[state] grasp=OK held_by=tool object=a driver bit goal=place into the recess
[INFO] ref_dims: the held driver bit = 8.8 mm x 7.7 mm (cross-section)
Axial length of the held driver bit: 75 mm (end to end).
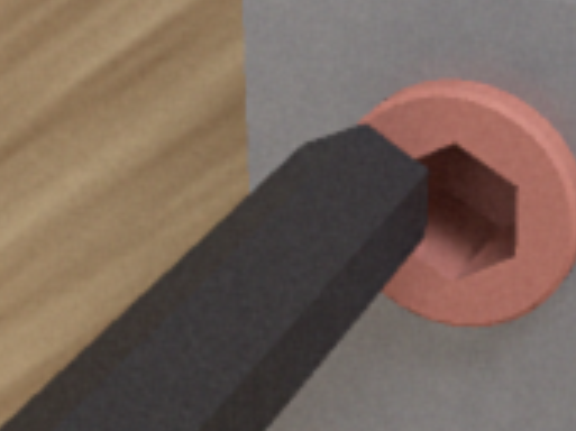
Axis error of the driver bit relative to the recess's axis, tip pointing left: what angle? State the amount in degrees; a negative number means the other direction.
-2
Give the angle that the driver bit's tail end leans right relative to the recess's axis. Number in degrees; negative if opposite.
-2
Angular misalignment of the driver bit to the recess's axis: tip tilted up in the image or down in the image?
Up
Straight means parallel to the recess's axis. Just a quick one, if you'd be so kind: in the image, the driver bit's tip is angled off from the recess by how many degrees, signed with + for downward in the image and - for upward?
-6°
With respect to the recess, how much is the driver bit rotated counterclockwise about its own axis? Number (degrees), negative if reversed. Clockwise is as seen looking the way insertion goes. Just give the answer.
-3
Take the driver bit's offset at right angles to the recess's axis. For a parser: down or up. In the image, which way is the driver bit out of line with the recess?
up
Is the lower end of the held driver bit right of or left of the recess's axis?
Left
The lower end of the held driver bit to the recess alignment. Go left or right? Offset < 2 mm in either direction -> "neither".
Right
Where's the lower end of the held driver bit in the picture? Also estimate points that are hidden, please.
(368, 186)
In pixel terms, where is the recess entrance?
(453, 213)
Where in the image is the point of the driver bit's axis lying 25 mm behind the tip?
(176, 391)
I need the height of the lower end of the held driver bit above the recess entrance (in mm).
3.2 mm
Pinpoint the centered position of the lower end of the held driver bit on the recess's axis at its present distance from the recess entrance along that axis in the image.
(437, 229)
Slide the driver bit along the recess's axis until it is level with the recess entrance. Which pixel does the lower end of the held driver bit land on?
(386, 171)
